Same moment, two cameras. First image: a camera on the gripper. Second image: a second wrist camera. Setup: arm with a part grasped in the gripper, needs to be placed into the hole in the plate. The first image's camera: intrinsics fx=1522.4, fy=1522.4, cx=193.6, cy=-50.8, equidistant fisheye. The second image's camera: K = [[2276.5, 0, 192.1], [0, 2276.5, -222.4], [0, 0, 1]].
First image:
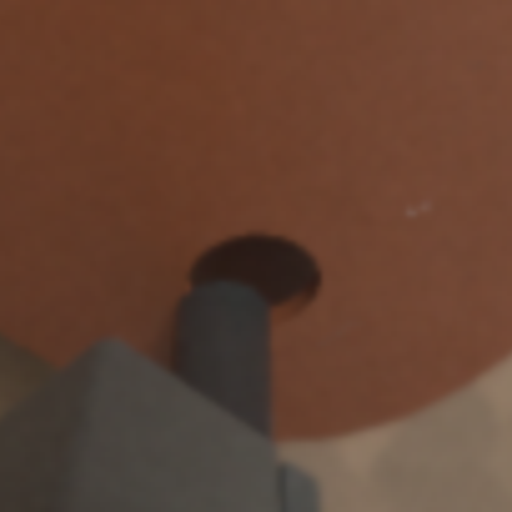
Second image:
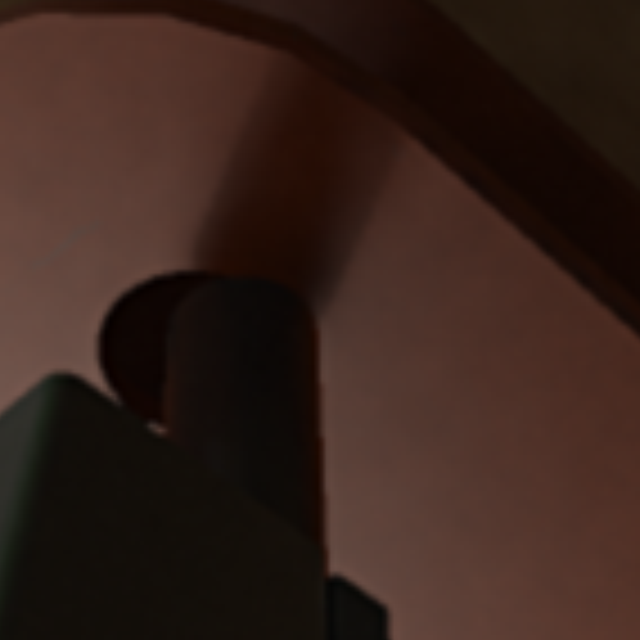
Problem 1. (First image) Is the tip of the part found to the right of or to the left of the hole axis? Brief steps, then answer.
Tip at (222, 311), hole at (253, 283)
Gap along the axis ≈ 0.4 mm
Pushed straight in, it lands at (221, 307)
Its miss has a component of 33.8 px to the left
Scale that way ≈ 17.65 px/mm
Offset = 33.8 / 17.65 = 1.9 mm
=> left
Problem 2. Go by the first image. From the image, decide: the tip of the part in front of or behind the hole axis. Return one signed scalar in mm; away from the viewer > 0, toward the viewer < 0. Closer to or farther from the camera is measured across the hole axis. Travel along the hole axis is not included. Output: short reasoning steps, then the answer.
The first image: tip at (222, 311), hole at (253, 283)
The second image: tip at (243, 323), hole at (196, 354)
Let g be the gap along the axis, d the offset away from the first image's camera, and s the offset to the right in the first image
s ≈ -1.9 mm
In the first image it looks 1.4 mm out along the axis: 0.71 g + 0.71 d + 0.01 s = 1.4
In the second image it looks -1.4 mm out along the axis: 0.61 g - 0.78 d + 0.15 s = -1.4
Solving: g = 0.3 mm, d = 1.7 mm
=> 1.7
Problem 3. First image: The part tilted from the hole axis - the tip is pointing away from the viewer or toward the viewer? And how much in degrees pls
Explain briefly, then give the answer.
Tip at (222, 311)
10 mm back along its center line: (220, 437)
If it were straight, that would be at (233, 446)
The difference has a component of 10.0 px toward the viewer
At about 11.99 px/mm, that's 10.0 / 11.99 = 0.8 mm
Its back end leans asin(0.8 / 10) = 5° that way, so its tip points away from the viewer
=> away, 5 degrees
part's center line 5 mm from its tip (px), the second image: (243, 418)
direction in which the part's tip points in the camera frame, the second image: [0.02, -0.46, 0.89]
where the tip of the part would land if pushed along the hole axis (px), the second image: (244, 317)
